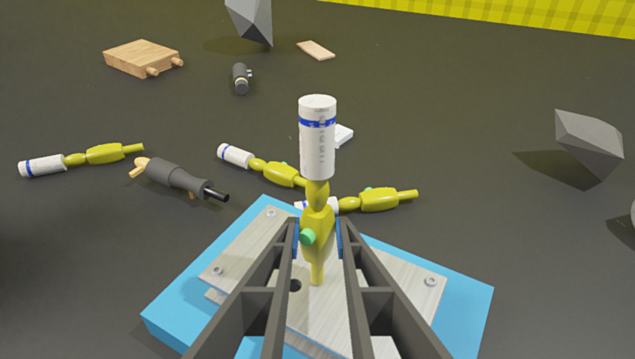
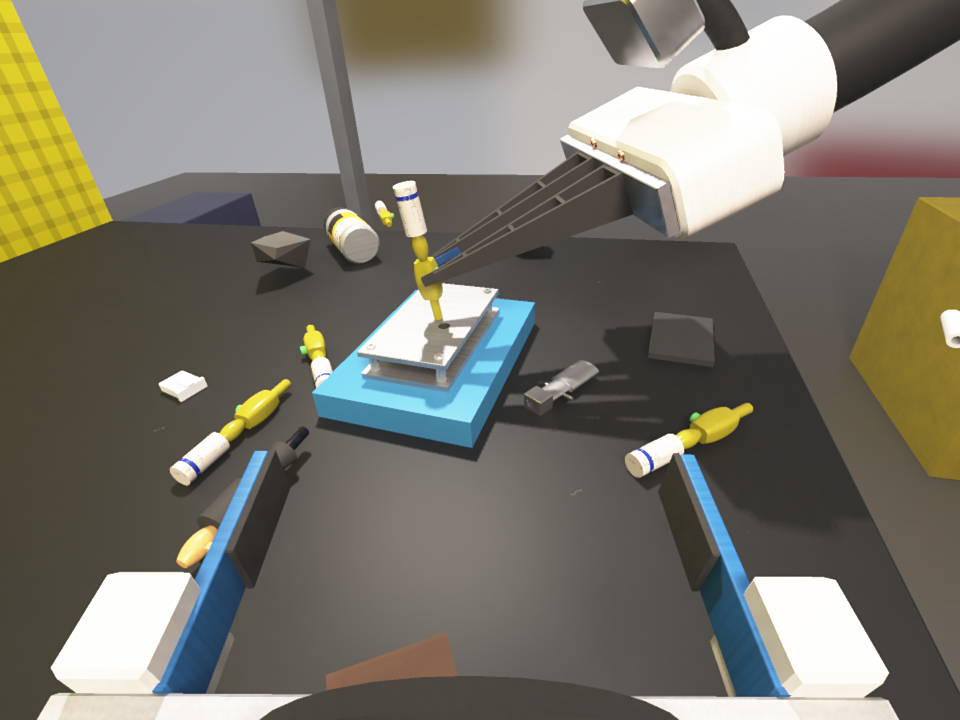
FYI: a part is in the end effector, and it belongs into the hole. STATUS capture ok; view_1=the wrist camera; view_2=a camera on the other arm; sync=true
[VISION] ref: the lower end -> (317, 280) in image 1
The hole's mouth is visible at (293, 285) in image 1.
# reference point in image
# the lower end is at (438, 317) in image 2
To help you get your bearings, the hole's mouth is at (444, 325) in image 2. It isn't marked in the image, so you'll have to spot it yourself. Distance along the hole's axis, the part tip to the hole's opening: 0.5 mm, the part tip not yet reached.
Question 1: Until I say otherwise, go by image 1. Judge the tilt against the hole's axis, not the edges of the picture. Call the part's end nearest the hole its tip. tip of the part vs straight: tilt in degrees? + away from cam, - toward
-7°
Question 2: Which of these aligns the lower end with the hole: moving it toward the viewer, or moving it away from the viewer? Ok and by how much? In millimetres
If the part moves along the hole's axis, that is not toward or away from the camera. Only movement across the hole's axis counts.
Toward, 1.4 mm
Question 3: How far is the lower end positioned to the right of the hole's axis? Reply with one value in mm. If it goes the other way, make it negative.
9.4
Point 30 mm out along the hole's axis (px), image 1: (290, 233)
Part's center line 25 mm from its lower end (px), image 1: (317, 231)
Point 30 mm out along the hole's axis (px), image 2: (438, 275)
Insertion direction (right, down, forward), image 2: [0.05, 0.83, 0.55]
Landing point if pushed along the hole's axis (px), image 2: (438, 318)
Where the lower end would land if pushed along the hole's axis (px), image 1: (317, 281)
